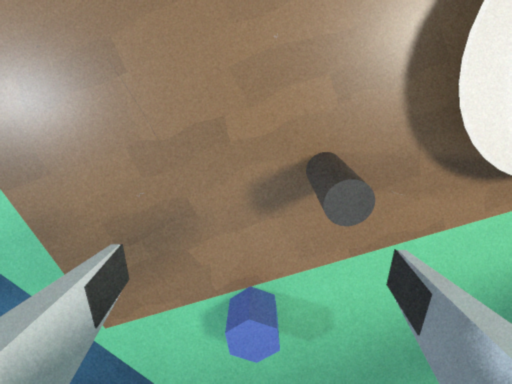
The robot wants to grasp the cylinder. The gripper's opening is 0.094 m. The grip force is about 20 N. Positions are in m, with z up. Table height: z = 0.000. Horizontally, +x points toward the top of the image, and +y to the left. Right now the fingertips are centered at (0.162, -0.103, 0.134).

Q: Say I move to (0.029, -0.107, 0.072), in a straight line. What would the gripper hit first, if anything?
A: Nothing

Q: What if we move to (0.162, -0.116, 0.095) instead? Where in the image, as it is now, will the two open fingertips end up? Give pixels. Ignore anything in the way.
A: (188, 213) and (381, 217)

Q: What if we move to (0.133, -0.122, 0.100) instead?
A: (204, 269) and (389, 273)

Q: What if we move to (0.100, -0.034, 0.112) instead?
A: (36, 334) and (216, 338)

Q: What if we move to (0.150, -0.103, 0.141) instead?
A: (123, 301) and (392, 307)
